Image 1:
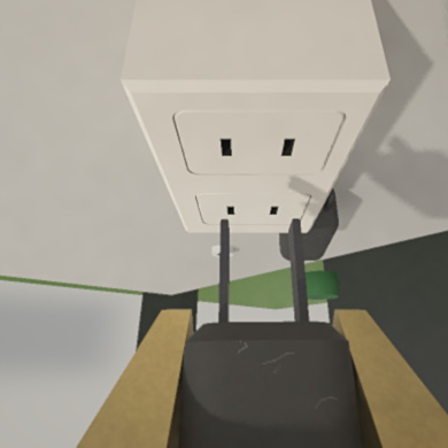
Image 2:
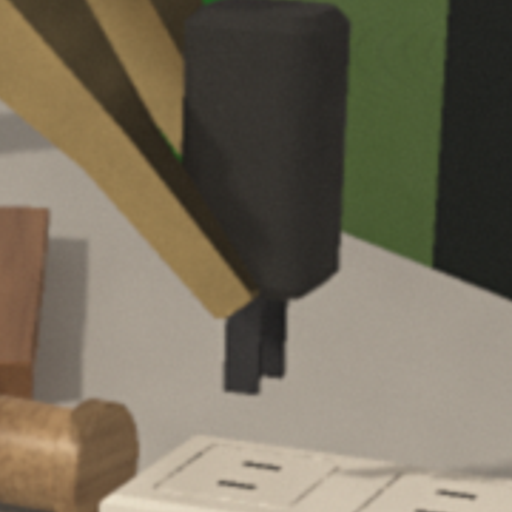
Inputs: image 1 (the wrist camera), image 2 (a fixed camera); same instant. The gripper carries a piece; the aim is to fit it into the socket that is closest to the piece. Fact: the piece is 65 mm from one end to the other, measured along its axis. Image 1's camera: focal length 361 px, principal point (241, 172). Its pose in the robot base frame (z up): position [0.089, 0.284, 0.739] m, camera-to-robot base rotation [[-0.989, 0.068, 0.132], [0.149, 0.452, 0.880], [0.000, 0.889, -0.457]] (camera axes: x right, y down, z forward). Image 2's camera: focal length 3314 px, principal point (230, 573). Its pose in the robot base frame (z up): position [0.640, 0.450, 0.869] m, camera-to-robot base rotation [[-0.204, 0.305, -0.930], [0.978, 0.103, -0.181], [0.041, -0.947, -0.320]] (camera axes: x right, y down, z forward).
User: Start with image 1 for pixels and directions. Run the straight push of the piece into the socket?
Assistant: Yes. It's lined up and straight, so push it straight in.
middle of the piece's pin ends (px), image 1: (259, 223)
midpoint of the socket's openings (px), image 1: (257, 147)
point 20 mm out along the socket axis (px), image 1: (259, 242)
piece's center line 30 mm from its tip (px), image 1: (266, 418)
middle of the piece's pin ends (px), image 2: (254, 385)
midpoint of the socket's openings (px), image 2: (249, 475)
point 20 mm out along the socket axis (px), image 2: (254, 364)
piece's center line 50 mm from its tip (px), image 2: (265, 97)
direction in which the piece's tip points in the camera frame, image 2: [-0.04, 0.95, 0.31]
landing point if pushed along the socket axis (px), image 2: (250, 475)
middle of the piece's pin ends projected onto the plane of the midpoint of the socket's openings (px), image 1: (257, 147)
